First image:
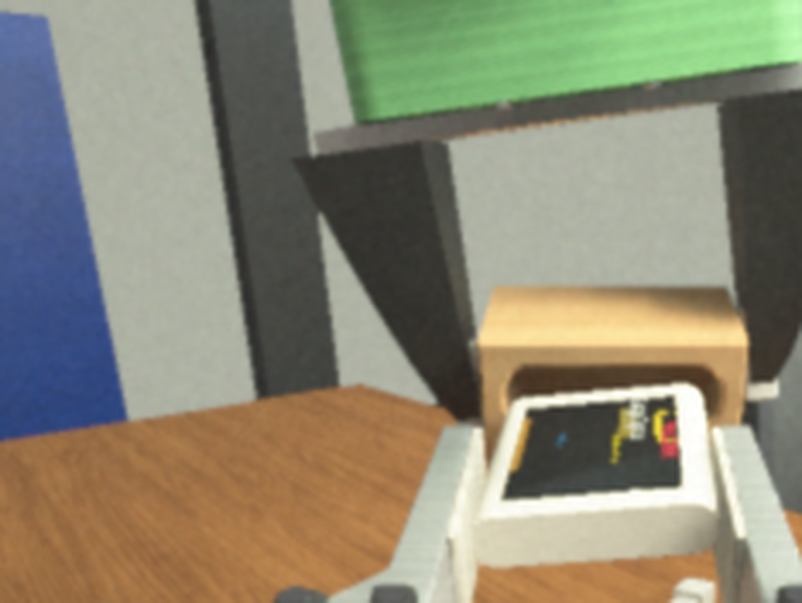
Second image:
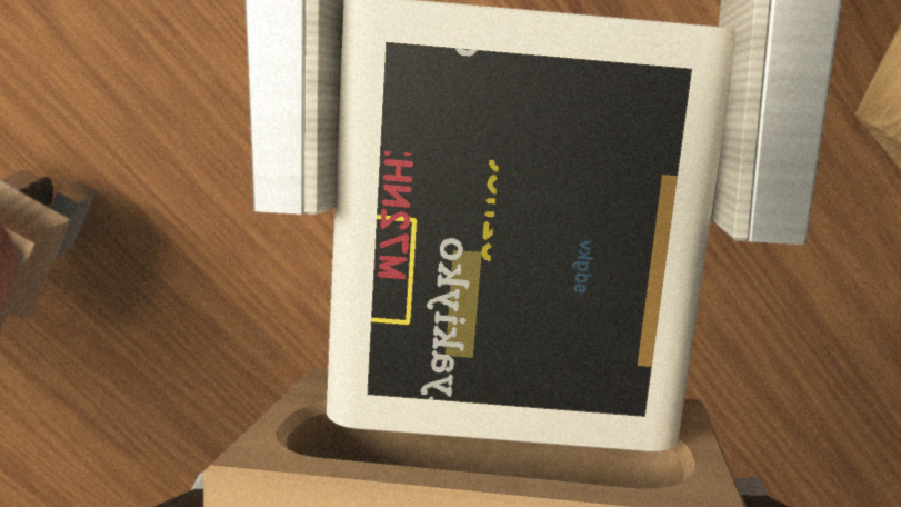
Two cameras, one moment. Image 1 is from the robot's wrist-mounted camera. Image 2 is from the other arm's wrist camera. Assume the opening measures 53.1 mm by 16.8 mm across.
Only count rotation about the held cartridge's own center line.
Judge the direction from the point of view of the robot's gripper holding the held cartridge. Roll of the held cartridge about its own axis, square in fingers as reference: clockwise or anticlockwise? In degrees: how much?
anticlockwise, 6.6°

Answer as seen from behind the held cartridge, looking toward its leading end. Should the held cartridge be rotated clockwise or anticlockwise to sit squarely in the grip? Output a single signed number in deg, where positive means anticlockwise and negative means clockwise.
-6.6

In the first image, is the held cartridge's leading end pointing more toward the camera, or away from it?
away
